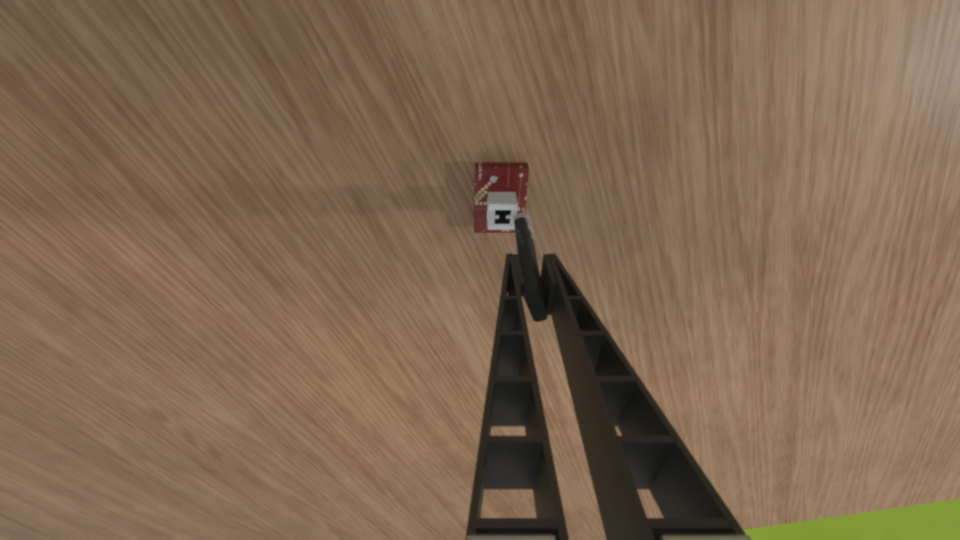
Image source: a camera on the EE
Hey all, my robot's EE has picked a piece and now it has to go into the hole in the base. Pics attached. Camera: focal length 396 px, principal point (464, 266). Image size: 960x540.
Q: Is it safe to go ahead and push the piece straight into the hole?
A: Not yet. Roll the piece 23° clockwise, as seen from its rear end. Move the piece 10 mm left and 3 mm closer to the camera. Then slide it straight in.

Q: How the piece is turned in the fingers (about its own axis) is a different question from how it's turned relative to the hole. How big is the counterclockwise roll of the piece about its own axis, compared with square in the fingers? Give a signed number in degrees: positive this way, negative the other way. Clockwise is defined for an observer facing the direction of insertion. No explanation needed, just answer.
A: 22

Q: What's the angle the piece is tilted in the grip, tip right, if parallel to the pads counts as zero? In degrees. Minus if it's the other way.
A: 3
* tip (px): (522, 218)
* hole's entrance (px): (502, 217)
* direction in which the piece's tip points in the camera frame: [0.05, -0.57, 0.82]
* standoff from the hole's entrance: 0 mm
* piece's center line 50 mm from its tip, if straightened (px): (533, 274)
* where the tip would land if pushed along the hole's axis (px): (521, 218)
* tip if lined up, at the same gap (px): (502, 217)
